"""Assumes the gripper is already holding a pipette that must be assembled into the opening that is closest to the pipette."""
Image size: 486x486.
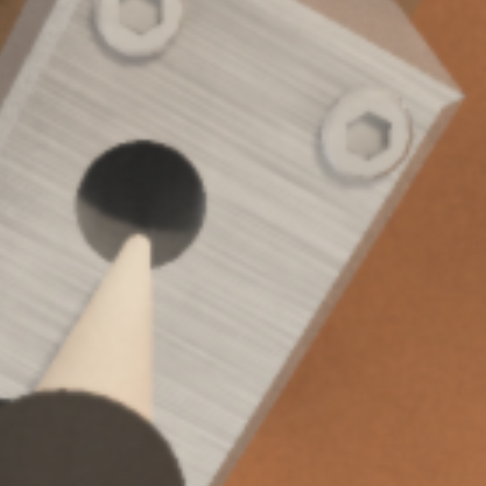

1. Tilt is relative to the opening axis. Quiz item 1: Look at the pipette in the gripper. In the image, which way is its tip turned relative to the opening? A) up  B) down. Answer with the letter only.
A

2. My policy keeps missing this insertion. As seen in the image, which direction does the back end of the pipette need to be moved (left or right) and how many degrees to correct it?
Right, 6 degrees

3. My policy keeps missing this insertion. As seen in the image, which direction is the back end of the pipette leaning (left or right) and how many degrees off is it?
Left, 6 degrees

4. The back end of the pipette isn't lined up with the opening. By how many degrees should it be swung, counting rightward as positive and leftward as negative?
+6°

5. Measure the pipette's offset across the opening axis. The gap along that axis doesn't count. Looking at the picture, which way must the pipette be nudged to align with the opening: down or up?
Up

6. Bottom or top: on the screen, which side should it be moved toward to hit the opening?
top

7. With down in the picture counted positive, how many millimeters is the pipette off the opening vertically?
1 mm
